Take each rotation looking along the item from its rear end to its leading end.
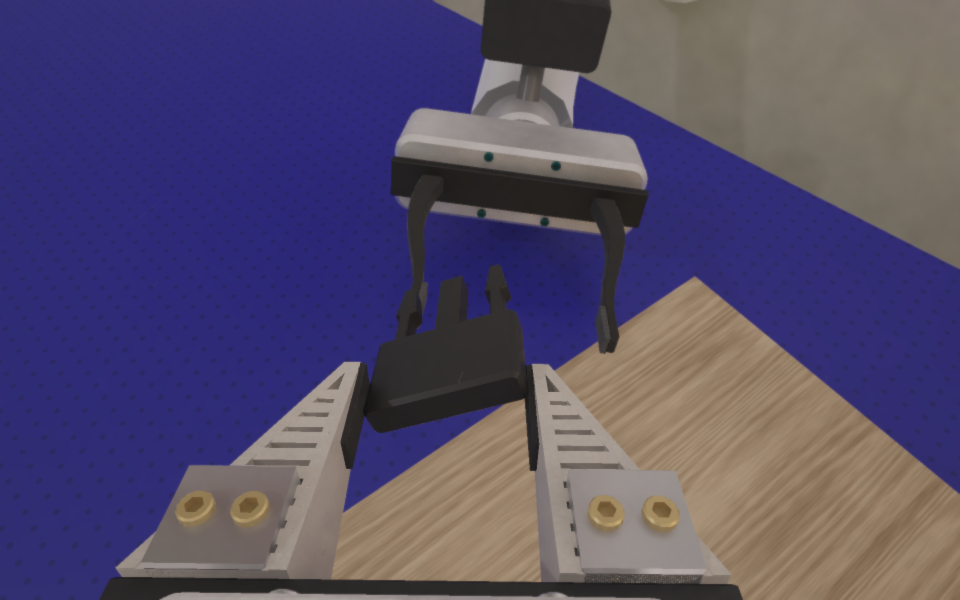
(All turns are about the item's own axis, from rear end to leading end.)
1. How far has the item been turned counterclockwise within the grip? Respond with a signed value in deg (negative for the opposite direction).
18.8

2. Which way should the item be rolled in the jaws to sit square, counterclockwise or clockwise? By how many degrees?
Clockwise, 18.8°
